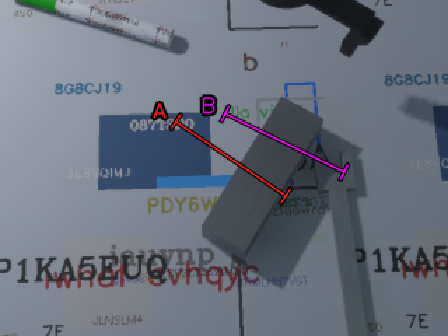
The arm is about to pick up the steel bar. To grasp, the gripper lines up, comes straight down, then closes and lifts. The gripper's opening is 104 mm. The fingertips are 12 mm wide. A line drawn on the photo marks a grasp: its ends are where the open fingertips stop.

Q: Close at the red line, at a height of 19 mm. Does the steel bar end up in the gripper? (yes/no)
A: yes
